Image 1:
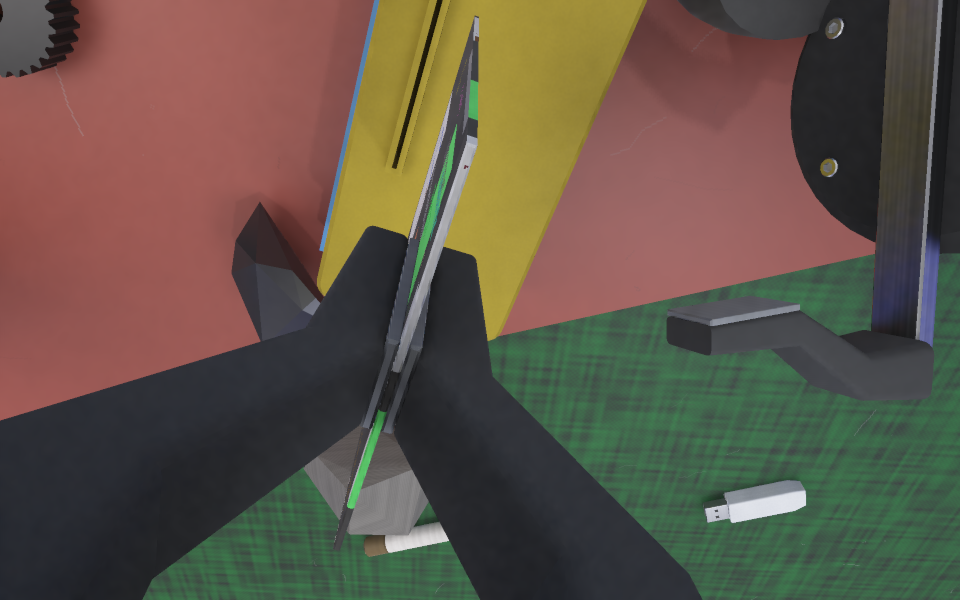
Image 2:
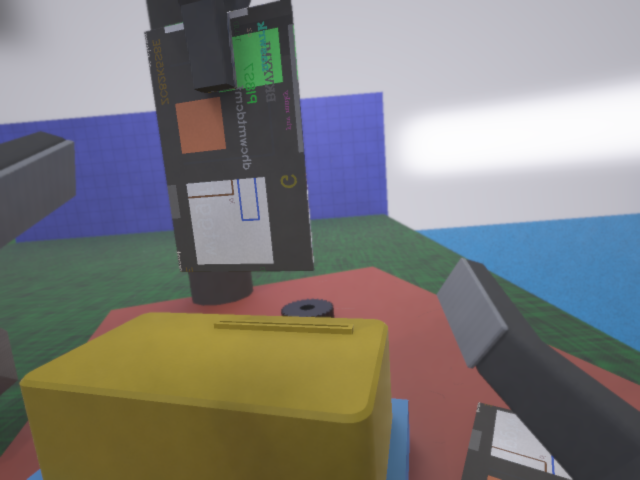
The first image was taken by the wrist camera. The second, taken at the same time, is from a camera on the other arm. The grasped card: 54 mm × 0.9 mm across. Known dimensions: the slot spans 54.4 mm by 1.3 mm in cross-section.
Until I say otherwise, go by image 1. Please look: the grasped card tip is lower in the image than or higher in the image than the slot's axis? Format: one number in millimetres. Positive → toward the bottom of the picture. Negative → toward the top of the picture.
+11.0
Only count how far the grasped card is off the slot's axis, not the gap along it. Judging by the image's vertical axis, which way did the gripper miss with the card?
Down
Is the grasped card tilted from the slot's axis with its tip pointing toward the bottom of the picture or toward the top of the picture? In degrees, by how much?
0°
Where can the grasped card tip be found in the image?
[438, 141]
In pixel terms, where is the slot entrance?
[421, 69]
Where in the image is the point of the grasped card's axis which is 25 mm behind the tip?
[431, 180]
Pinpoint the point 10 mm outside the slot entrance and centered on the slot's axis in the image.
[417, 77]
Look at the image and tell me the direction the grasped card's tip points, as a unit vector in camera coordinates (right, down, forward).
[0.00, -0.53, 0.85]
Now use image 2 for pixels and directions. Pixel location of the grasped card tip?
[243, 271]
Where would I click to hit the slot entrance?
[280, 323]
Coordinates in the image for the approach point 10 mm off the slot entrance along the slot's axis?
[278, 299]
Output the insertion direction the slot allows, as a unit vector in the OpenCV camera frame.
[0.08, 0.98, 0.17]
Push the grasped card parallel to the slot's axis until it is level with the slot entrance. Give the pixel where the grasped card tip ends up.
[250, 332]
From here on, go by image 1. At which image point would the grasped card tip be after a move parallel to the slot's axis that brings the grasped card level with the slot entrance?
[444, 113]
